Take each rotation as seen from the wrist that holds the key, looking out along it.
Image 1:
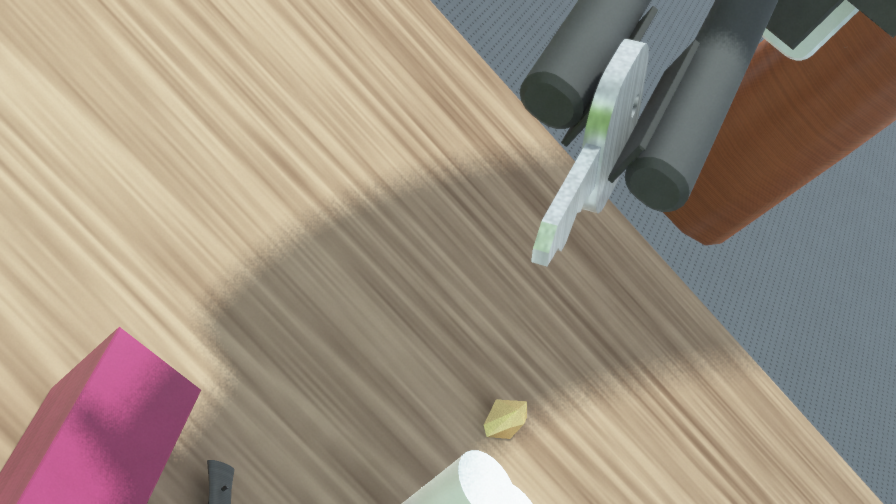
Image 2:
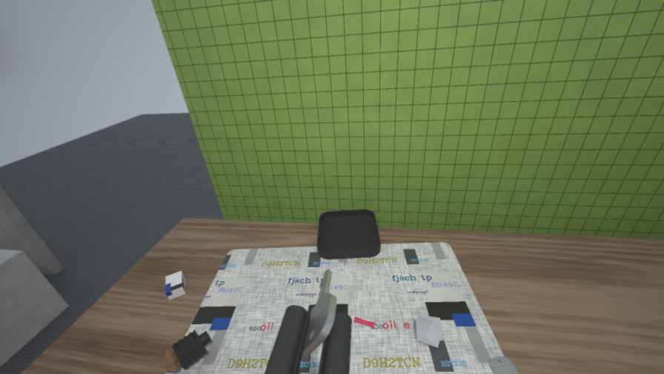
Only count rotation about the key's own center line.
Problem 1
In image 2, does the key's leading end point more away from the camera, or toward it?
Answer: Away

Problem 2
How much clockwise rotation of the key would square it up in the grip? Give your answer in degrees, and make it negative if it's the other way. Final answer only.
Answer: -29

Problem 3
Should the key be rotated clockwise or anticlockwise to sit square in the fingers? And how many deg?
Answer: 29° anticlockwise
